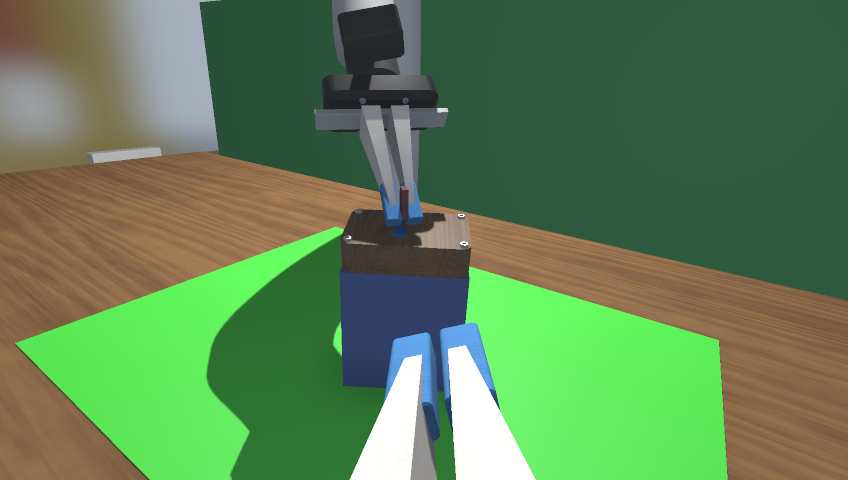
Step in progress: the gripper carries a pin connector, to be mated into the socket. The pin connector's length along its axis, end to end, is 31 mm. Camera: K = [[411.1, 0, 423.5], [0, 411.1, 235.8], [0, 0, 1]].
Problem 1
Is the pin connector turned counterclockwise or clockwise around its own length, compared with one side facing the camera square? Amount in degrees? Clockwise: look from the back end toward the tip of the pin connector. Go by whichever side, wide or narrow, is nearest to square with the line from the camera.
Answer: Can't tell exactly from this view: probably between 52.0 degrees clockwise and 22.0 degrees counterclockwise. A closer look or another angle would help.
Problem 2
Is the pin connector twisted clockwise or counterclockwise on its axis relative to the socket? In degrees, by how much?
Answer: Hard to tell from this view: probably between 14.0 degrees clockwise and 60.0 degrees counterclockwise. I'd look again from closer, or from another side.
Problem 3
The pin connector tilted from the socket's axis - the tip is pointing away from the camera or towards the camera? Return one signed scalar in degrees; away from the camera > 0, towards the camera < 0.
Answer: 0.0
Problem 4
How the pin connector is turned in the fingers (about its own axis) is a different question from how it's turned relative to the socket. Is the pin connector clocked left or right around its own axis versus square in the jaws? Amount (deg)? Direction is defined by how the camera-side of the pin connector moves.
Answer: Hard to tell from this view: somewhere between 51.0 degrees left and 23.0 degrees right. A closer look or another angle would help.
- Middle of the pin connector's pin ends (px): (403, 228)
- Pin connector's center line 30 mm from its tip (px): (404, 189)
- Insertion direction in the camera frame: [-0.04, 0.88, 0.48]
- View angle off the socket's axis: 62.3 degrees
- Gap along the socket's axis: 2 mm
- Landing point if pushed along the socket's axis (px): (403, 230)
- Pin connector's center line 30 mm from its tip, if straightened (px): (404, 189)
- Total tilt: 0.0 degrees
